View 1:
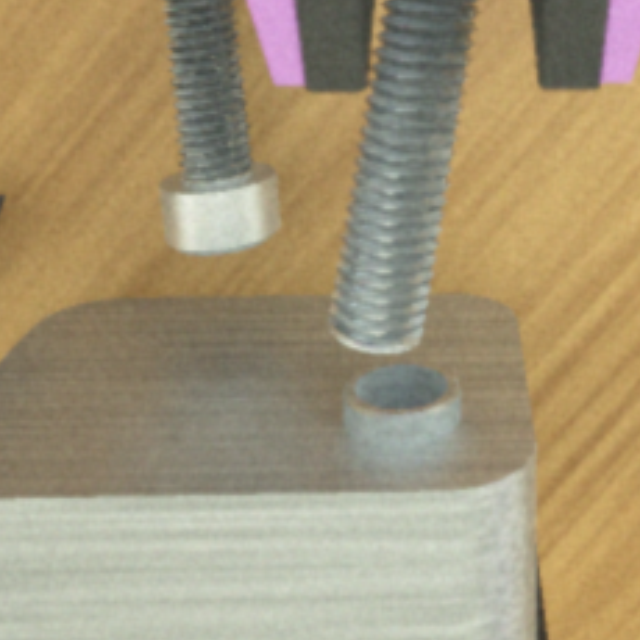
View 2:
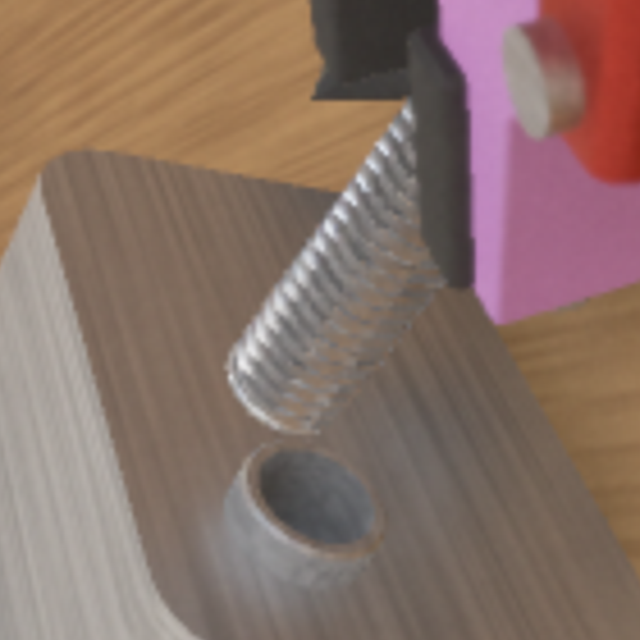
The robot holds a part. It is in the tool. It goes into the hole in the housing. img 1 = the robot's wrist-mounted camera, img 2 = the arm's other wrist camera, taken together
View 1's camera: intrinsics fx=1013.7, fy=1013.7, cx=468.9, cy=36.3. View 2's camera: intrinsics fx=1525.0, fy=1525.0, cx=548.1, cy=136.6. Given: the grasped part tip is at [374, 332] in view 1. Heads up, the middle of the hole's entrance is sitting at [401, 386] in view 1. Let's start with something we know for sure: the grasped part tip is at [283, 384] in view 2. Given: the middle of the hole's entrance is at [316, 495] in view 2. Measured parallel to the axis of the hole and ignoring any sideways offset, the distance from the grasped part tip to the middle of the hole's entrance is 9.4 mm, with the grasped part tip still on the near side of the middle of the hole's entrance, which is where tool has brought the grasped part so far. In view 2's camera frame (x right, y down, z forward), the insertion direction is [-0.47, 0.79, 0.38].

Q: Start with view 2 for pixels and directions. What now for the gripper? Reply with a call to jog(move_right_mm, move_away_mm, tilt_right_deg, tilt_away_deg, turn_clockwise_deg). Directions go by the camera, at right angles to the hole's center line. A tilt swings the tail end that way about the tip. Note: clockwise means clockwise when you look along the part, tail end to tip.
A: jog(6.7, 2.2, -6, 9, 0)
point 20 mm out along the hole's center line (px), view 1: [398, 211]
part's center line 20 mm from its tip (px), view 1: [406, 145]
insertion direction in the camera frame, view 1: [0.01, 0.99, 0.15]
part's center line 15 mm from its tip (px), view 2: [376, 260]
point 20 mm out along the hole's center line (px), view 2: [426, 309]
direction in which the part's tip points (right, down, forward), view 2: [-0.53, 0.68, 0.51]
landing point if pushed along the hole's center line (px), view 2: [235, 470]
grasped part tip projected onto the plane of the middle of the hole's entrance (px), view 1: [376, 417]
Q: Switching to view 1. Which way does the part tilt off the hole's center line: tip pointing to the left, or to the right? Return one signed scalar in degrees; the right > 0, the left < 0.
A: -11
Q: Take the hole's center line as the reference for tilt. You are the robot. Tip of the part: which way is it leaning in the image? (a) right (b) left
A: b
